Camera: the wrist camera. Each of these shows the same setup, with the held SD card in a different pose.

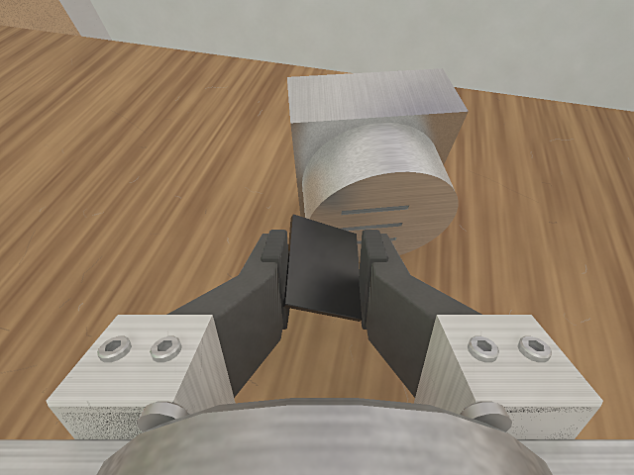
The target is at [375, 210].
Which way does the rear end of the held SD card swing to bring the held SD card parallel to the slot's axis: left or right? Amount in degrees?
5 degrees right
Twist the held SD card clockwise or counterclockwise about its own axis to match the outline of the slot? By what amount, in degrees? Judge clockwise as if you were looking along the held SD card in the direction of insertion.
26 degrees counterclockwise
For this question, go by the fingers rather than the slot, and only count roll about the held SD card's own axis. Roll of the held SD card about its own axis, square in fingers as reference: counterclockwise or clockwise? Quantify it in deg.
26 degrees clockwise

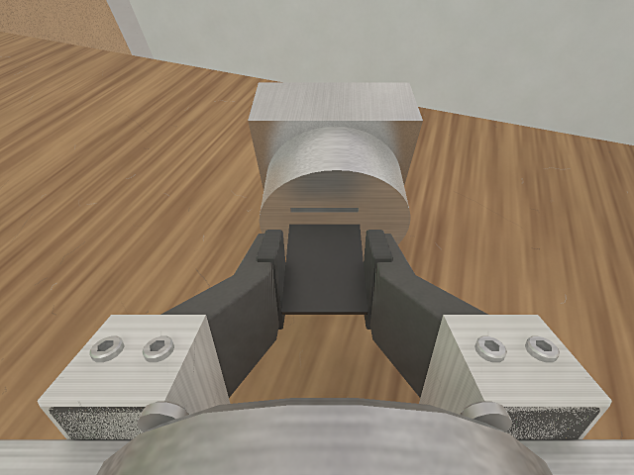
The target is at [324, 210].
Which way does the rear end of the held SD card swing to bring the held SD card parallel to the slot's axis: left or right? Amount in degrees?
0 degrees
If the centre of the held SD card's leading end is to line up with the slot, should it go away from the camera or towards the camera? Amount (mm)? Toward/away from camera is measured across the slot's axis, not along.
0.0 mm
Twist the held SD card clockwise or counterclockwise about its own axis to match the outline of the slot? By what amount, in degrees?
0 degrees
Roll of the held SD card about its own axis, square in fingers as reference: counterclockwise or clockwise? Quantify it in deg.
0 degrees

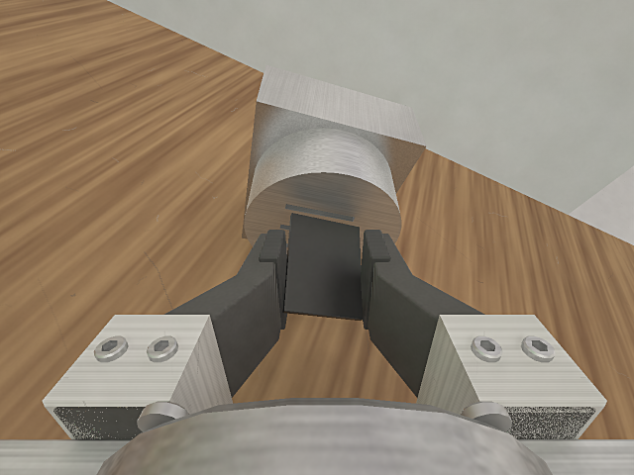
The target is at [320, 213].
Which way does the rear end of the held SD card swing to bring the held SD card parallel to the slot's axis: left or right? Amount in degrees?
1 degree right
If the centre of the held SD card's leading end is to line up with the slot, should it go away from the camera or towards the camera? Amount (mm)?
0.6 mm towards
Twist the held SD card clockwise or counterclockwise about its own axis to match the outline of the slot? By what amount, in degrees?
4 degrees counterclockwise
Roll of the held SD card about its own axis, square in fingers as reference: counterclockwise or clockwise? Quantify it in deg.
20 degrees clockwise

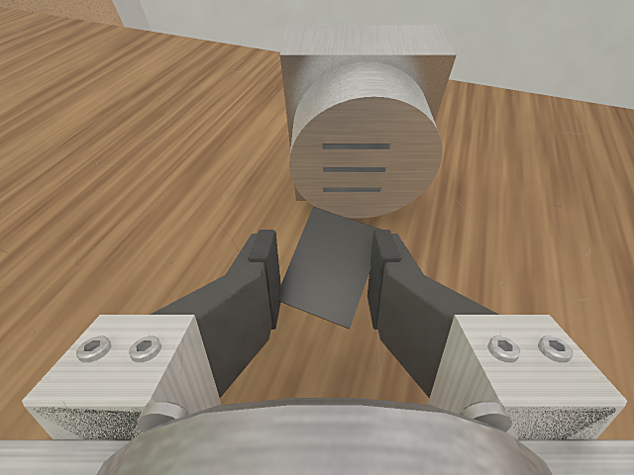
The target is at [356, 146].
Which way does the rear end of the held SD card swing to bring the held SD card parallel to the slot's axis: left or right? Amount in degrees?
24 degrees right
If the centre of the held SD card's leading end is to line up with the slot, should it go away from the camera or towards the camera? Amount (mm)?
7.0 mm towards
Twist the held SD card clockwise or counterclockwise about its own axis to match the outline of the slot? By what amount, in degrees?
0 degrees
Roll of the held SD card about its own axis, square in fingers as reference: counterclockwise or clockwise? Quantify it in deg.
4 degrees counterclockwise

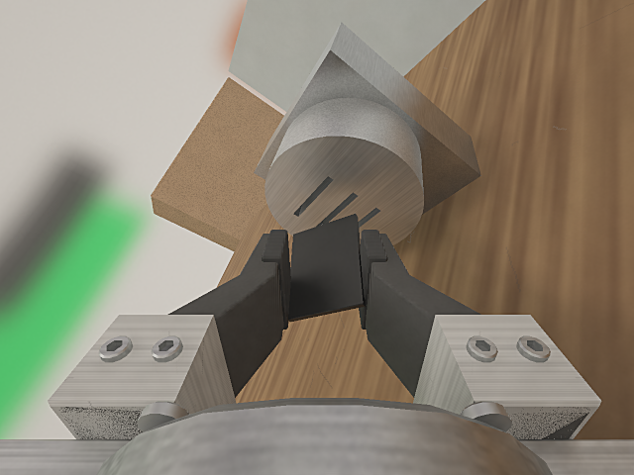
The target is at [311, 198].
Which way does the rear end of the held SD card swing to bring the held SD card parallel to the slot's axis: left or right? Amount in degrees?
9 degrees left
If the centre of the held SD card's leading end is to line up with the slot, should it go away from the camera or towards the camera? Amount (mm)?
0.9 mm towards
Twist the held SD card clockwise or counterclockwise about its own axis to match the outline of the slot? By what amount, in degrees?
29 degrees counterclockwise
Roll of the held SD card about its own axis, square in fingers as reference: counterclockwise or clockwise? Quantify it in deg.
28 degrees counterclockwise

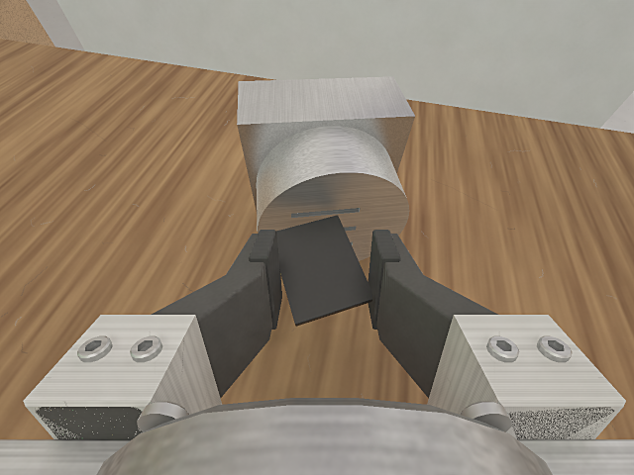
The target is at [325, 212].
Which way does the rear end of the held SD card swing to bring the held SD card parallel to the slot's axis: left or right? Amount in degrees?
10 degrees left
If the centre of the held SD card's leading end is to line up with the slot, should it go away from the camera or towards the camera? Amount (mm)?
0.9 mm away
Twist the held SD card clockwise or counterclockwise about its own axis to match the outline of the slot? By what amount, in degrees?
2 degrees clockwise
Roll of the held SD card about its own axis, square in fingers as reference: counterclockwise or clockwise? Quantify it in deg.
1 degree clockwise

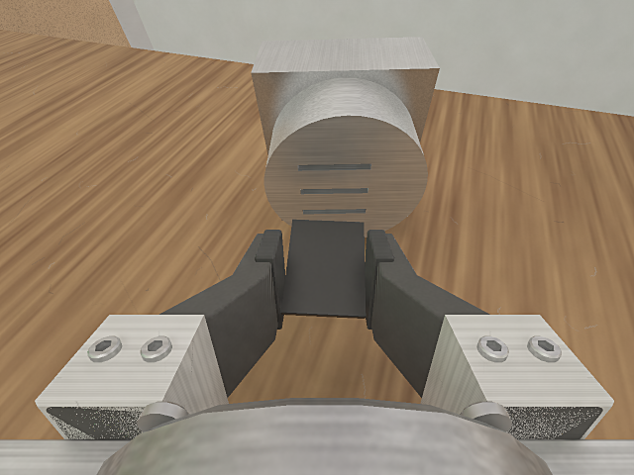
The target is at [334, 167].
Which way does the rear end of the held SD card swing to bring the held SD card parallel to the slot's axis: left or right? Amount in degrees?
3 degrees right
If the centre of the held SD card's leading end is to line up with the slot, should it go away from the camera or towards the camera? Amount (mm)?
12.6 mm towards
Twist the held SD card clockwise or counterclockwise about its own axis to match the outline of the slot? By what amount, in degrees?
1 degree counterclockwise
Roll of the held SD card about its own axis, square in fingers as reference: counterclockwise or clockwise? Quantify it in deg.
0 degrees

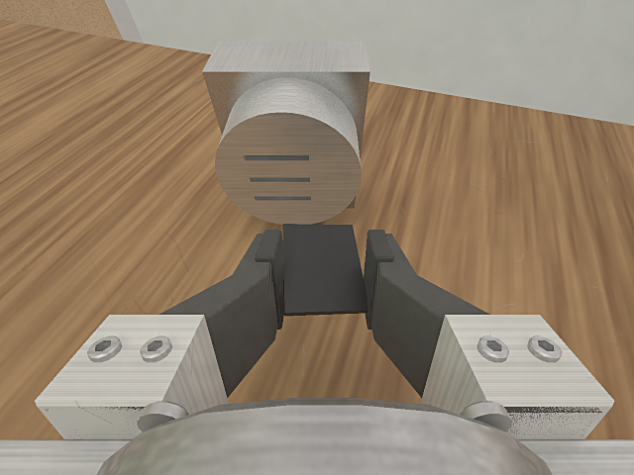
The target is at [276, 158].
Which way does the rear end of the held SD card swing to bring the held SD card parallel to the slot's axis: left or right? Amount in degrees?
6 degrees left
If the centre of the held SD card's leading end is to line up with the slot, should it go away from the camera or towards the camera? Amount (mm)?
6.3 mm towards
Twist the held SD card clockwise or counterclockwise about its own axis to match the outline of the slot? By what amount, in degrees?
8 degrees counterclockwise
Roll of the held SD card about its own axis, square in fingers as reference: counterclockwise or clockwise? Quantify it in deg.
8 degrees clockwise
